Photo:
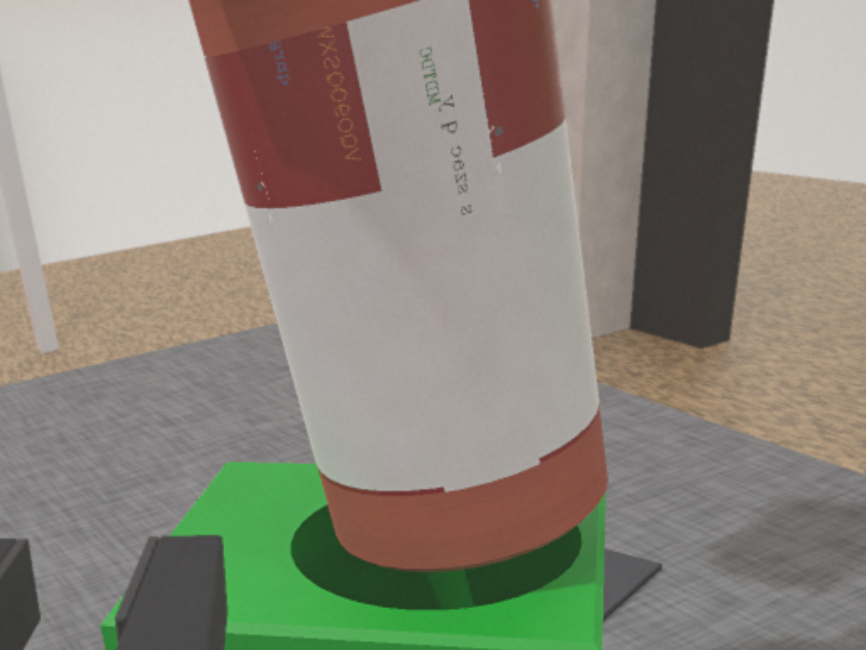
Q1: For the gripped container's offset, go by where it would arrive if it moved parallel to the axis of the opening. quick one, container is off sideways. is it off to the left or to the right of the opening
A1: to the right
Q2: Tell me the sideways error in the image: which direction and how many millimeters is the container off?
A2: Right, 9 mm
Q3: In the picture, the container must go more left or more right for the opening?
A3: More left
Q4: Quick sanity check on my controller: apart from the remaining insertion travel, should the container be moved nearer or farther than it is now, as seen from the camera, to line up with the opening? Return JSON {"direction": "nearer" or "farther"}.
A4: {"direction": "nearer"}
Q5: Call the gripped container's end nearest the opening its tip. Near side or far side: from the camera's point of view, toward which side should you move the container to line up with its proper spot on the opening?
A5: Near side
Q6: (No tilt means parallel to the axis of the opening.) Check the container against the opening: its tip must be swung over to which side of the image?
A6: Left
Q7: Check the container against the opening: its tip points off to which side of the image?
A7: Right
